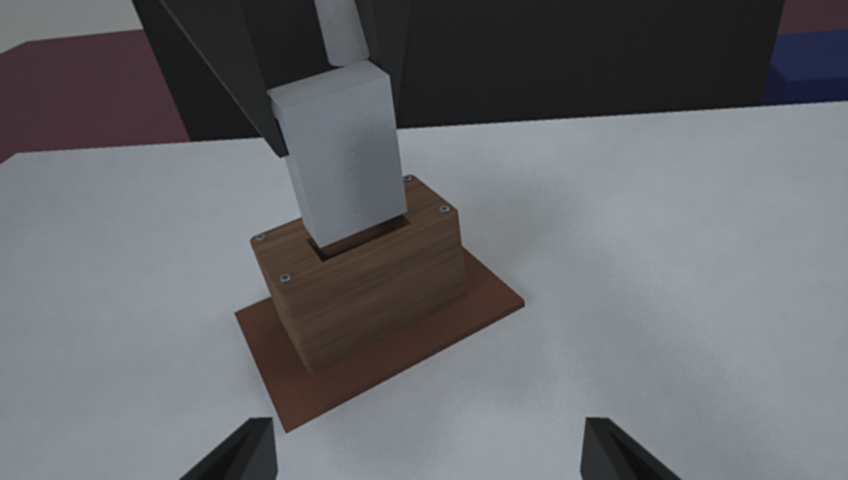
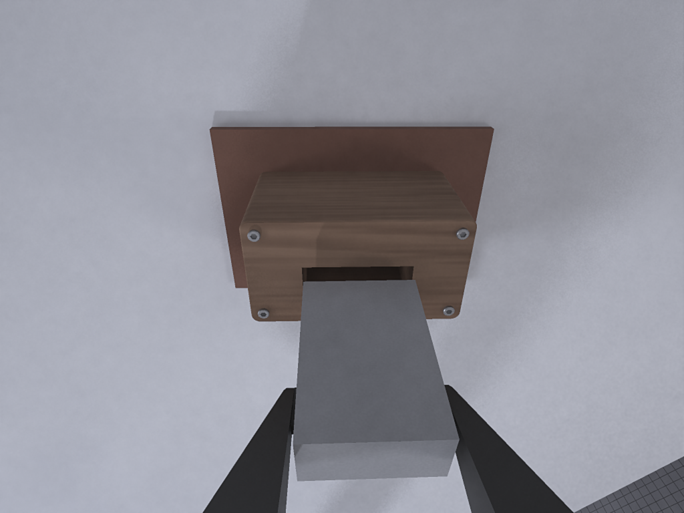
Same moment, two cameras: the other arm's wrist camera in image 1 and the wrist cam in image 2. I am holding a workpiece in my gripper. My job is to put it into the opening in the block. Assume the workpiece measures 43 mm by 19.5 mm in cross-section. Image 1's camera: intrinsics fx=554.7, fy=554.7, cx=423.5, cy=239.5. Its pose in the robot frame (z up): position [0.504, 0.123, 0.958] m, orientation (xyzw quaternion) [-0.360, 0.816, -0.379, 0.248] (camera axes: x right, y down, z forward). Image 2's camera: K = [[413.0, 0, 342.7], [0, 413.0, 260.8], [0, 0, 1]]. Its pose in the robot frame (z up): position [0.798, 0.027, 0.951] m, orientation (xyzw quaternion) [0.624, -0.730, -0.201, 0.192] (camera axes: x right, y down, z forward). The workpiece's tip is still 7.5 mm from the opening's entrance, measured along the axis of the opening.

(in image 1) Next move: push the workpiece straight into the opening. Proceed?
Not yet. Tilt the workpiece's tail end 4 degrees to the far side, pivoting on its tip. Then guide it straight in.
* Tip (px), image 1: (355, 218)
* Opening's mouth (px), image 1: (358, 231)
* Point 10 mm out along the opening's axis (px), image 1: (354, 213)
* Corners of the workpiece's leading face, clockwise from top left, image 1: (304, 224), (387, 191), (407, 211), (320, 248)
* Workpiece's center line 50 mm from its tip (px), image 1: (334, 119)
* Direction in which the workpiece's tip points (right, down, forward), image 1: [0.09, 0.76, 0.65]
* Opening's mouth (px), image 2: (357, 288)
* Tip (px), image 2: (358, 299)
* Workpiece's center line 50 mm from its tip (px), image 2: (369, 411)
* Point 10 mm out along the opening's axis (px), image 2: (358, 303)
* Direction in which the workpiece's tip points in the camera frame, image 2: [-0.04, -0.60, 0.80]
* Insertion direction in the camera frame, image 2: [-0.03, -0.53, 0.85]
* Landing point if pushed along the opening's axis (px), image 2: (357, 288)
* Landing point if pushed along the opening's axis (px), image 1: (359, 231)
